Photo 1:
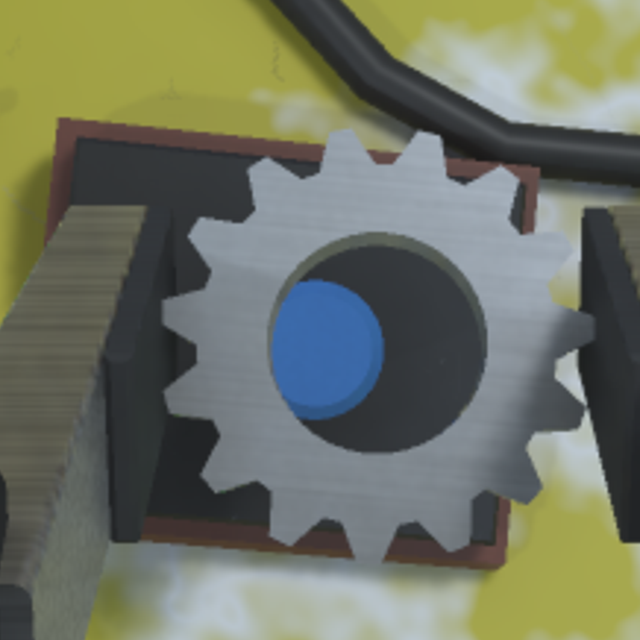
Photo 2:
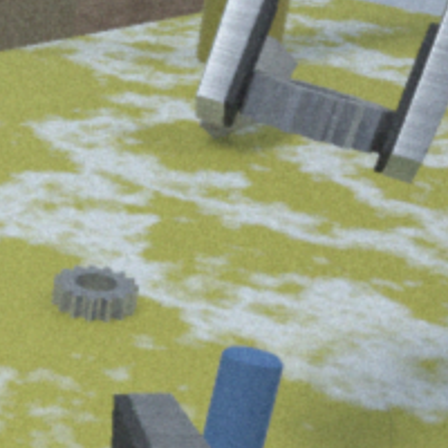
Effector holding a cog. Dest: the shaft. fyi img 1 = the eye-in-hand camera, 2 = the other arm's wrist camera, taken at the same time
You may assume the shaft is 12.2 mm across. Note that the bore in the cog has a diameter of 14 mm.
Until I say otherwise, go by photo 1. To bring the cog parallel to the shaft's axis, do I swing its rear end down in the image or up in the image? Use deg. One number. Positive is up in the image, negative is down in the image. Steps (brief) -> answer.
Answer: Leading end at (376, 349)
10 mm back along its center line: (377, 339)
If it were straight, that would be at (395, 352)
The difference has a component of 12.1 px up in the image
At about 16.21 px/mm, that's 12.1 / 16.21 = 0.7 mm
Its rear end leans asin(0.7 / 10) = 4° that way, so its leading end points down in the image
Final answer: -4
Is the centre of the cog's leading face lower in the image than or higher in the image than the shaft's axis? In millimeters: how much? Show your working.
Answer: Leading end at (376, 349), shaft at (316, 350)
Gap along the axis ≈ 43.6 mm
Pushed straight on, it lands at (316, 341)
Its miss has a component of 8.5 px up in the image
Scale that way ≈ 11.45 px/mm
Offset = 8.5 / 11.45 = 0.7 mm
Final answer: Higher, 0.7 mm
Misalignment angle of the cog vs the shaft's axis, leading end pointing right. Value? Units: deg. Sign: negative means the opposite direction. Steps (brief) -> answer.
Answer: Leading end at (376, 349)
10 mm back along its center line: (377, 339)
If it were straight, that would be at (395, 352)
The difference has a component of 18.4 px left
At about 16.0 px/mm, that's 18.4 / 16.0 = 1.2 mm
Its rear end leans asin(1.2 / 10) = 7° that way, so its leading end points right
Final answer: 7
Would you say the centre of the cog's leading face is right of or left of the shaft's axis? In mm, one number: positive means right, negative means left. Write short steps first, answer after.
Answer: Leading end at (376, 349), shaft at (316, 350)
Gap along the axis ≈ 43.6 mm
Pushed straight on, it lands at (316, 341)
Its miss has a component of 0.0 px left
Scale that way ≈ 11.35 px/mm
Offset = 0.0 / 11.35 = 0.0 mm
Final answer: 0.0
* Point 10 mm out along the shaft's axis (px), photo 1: (327, 352)
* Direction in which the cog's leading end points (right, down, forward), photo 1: [0.00, 0.16, 0.99]
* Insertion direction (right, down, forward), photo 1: [-0.12, 0.08, 0.99]
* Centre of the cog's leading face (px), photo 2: (307, 131)
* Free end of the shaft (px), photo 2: (254, 352)
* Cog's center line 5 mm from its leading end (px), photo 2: (317, 105)
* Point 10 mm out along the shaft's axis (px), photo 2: (266, 303)
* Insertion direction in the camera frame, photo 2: [-0.17, 0.95, 0.25]
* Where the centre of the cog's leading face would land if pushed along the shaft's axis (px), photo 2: (253, 353)
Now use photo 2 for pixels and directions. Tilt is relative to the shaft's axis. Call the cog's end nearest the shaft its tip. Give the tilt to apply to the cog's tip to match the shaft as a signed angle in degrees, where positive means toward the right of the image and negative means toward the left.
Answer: +6°
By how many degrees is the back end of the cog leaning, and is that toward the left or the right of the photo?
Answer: 6°, toward the right.
